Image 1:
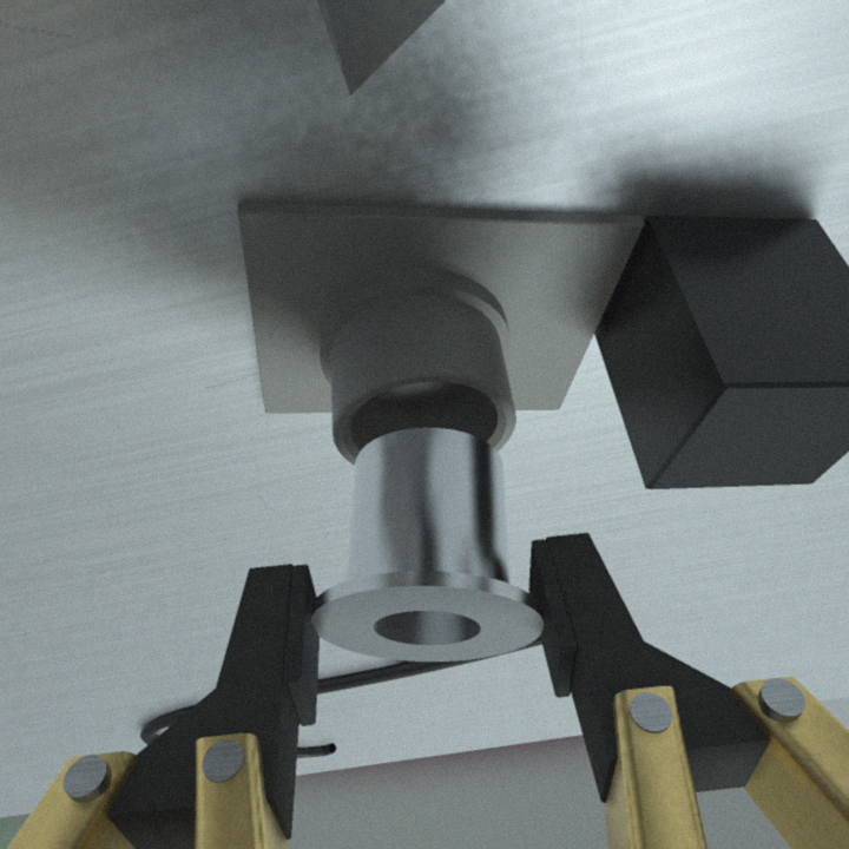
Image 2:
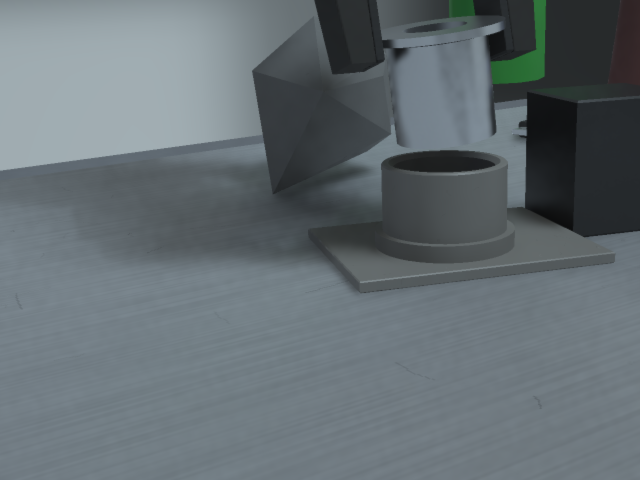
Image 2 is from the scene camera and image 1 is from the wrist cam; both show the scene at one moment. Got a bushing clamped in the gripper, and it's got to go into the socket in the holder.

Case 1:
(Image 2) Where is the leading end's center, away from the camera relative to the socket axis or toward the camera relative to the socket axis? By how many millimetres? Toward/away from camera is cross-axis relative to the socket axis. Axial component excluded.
Toward, 1 mm

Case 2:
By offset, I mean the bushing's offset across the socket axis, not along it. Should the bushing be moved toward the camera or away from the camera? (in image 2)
away from the camera

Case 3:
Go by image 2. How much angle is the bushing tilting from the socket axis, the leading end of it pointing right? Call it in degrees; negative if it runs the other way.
6

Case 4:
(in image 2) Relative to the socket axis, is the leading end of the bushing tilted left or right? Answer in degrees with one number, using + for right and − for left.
6

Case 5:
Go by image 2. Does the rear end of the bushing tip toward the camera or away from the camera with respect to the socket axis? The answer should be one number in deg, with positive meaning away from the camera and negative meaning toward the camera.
-3

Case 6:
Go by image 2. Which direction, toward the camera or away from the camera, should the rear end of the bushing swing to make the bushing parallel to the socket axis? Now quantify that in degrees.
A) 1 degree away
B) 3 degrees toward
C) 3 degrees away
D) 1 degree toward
C
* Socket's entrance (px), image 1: (425, 433)
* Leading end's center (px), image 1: (429, 469)
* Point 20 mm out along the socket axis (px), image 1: (437, 538)
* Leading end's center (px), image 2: (446, 136)
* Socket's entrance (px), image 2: (444, 161)
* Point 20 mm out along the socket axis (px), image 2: (443, 82)
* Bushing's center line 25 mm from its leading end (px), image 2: (435, 36)
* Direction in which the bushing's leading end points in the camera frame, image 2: [0.14, 0.94, 0.31]
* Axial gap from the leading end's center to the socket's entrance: 7 mm
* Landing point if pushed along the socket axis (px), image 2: (446, 161)
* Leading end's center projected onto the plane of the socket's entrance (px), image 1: (425, 437)
